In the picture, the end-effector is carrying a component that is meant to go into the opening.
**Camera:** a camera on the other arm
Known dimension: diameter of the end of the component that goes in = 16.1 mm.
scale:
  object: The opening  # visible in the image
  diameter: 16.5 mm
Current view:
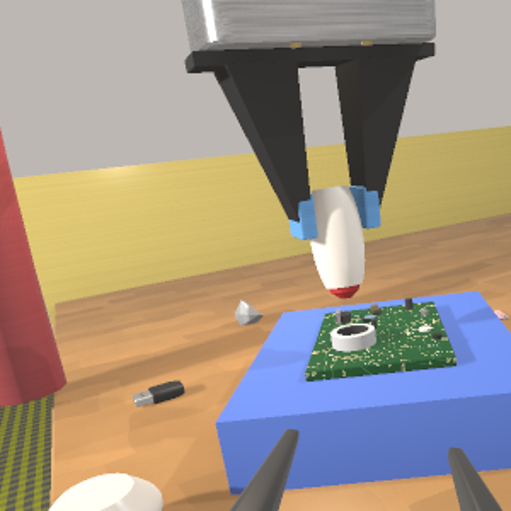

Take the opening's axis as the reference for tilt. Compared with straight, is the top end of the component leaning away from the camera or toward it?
Away
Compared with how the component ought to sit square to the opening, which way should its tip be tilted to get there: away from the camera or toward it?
Away from the camera
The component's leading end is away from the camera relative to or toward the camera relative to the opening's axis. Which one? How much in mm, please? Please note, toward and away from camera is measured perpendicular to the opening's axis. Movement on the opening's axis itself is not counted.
Hard to tell from this view: probably between 0 mm and 14 mm away. I'd look again from closer, or from another side.
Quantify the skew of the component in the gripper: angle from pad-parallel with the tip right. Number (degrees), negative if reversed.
-0.6
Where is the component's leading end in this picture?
(346, 297)
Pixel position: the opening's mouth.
(352, 330)
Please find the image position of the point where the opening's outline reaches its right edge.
(367, 328)
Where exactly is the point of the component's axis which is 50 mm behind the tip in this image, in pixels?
(331, 204)
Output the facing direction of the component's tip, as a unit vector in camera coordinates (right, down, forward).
[0.15, 0.97, 0.18]
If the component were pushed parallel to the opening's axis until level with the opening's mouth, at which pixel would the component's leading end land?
(350, 329)
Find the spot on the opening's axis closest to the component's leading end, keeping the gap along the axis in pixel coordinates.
(348, 298)
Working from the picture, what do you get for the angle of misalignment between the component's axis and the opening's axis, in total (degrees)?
5.7°
